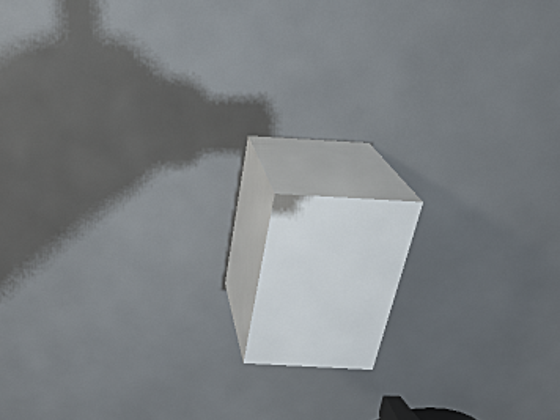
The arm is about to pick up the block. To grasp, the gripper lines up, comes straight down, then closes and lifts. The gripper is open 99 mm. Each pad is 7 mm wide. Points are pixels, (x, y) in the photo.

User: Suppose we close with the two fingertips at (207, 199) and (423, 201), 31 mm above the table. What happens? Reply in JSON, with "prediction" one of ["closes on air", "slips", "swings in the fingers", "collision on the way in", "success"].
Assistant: {"prediction": "success"}
